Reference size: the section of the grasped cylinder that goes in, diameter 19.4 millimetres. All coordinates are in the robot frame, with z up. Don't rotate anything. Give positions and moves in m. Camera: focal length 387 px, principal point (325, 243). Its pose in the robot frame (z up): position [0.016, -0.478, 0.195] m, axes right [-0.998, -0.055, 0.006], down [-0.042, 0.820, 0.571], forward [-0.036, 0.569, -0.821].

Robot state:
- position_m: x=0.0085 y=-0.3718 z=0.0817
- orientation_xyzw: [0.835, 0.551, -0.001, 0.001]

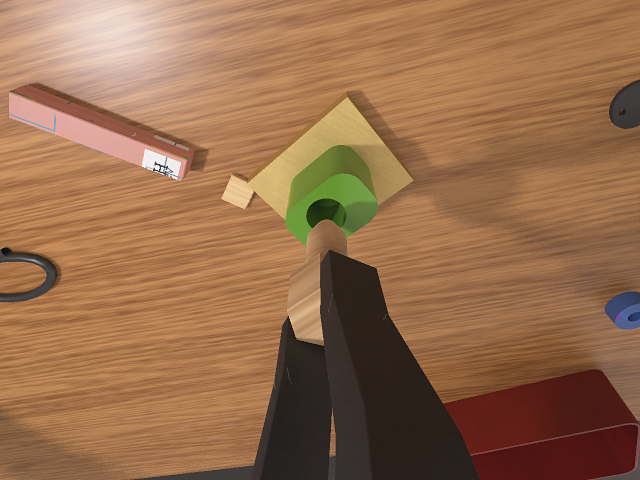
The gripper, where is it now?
x=0.0085 y=-0.3718 z=0.0817
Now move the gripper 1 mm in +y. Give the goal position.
x=0.0085 y=-0.3708 z=0.0817
